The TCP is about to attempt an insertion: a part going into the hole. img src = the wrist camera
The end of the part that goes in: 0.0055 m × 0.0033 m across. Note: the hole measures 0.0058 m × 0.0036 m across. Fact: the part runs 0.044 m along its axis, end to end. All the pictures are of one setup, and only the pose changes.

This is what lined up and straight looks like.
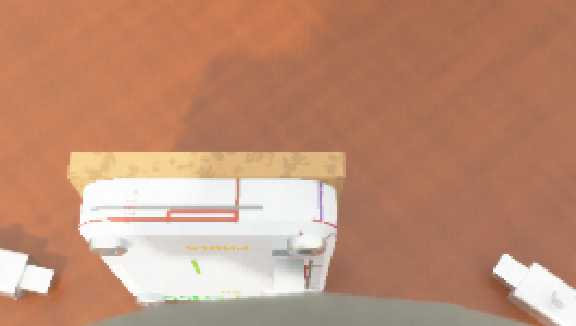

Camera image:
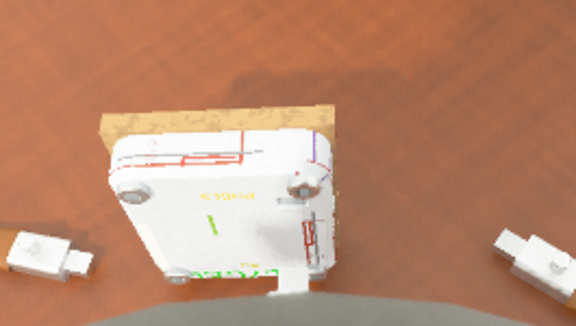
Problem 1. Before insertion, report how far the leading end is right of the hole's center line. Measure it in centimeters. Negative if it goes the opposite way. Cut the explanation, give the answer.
+0.1
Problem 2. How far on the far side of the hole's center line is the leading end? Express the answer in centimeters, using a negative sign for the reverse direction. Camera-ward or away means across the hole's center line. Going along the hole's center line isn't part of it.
-0.3
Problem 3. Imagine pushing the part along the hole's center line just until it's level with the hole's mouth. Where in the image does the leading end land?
[294, 196]

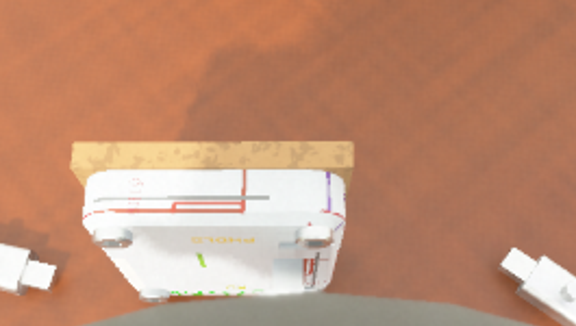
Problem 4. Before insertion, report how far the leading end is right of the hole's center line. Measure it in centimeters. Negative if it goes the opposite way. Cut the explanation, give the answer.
-0.1
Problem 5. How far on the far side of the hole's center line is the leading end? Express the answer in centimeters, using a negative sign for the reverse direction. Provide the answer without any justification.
+0.3
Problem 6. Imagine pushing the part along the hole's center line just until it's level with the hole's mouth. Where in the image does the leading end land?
[287, 250]
